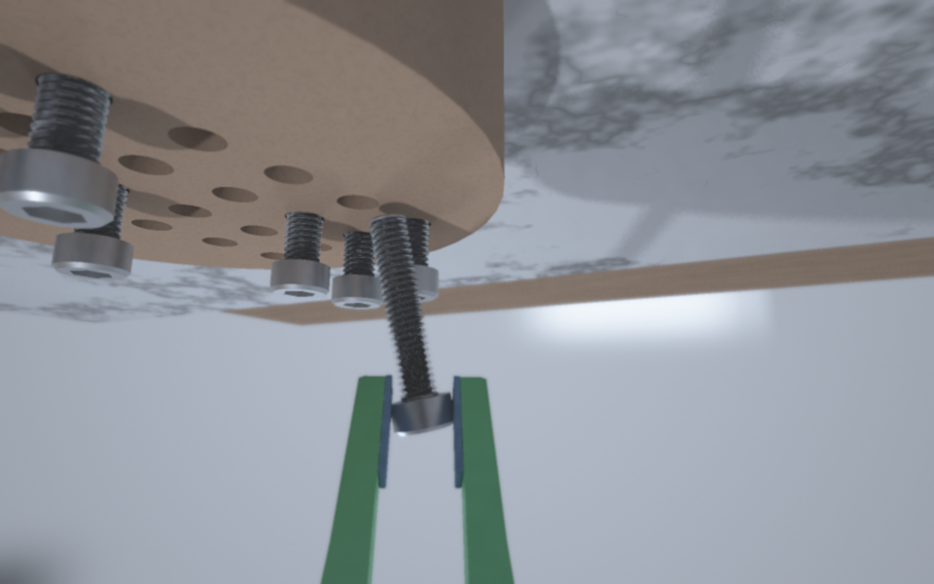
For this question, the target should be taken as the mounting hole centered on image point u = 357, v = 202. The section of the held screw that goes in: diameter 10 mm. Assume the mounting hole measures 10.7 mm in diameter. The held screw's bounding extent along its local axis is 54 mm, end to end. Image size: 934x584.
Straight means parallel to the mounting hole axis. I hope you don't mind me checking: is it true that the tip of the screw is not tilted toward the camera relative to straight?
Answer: No

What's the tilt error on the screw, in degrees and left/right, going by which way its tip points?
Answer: 12.2° left

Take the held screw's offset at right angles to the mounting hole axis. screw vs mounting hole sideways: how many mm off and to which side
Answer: 8 mm, right

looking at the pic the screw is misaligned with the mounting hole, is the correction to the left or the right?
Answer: to the left

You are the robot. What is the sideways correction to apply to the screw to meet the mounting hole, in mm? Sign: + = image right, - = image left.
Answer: -8 mm
